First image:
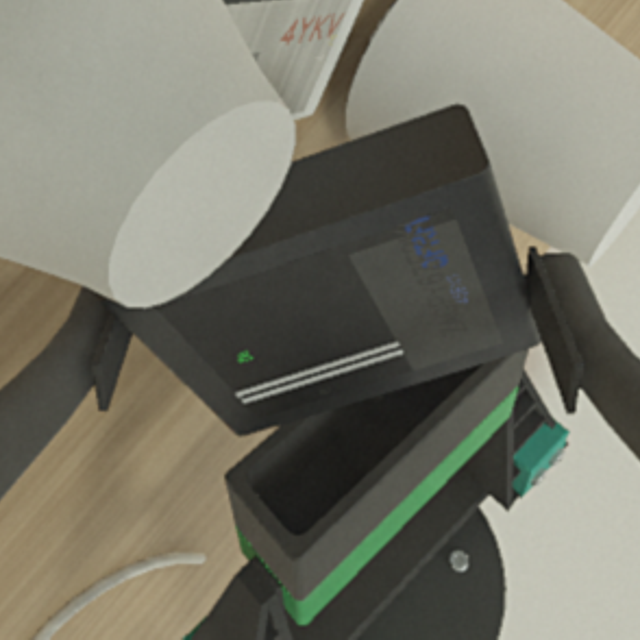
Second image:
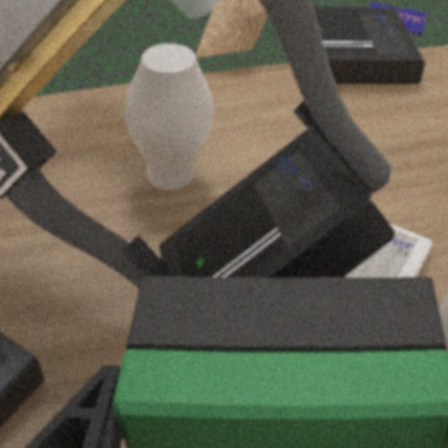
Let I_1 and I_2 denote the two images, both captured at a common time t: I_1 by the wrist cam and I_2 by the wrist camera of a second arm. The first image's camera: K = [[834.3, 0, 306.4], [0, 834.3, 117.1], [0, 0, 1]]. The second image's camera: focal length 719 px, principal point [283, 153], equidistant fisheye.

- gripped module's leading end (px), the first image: [378, 358]
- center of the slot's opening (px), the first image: [389, 397]
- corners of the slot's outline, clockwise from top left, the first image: [240, 476], [462, 283], [520, 328], [296, 542]
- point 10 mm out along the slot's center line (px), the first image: [391, 371]
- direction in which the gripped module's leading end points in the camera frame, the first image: [0.34, 0.65, 0.68]
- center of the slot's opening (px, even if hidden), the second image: [286, 308]
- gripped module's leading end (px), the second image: [288, 291]
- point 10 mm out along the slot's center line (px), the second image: [287, 279]
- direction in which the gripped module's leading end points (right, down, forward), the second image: [0.25, 0.37, -0.89]
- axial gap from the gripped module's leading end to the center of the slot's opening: 9.4 mm
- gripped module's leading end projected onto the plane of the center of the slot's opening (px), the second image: [287, 319]
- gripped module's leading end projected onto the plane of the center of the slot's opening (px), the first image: [376, 384]
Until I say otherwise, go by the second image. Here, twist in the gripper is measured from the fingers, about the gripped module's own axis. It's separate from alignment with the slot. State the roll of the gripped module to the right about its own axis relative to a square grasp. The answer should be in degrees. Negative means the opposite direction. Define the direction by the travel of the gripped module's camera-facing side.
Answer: 9.7
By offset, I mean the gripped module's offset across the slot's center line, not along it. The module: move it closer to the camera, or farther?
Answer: Closer
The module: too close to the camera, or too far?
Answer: Too far
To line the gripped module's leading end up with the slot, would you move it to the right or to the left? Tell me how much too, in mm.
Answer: left, 0.3 mm
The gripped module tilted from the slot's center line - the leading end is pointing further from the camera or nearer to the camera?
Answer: nearer
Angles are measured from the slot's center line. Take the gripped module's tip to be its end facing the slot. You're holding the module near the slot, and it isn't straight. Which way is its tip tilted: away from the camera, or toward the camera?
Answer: toward
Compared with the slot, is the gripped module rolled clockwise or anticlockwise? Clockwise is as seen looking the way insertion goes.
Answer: clockwise
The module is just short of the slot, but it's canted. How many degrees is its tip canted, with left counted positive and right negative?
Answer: -15.1°
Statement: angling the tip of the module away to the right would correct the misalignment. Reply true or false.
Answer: false
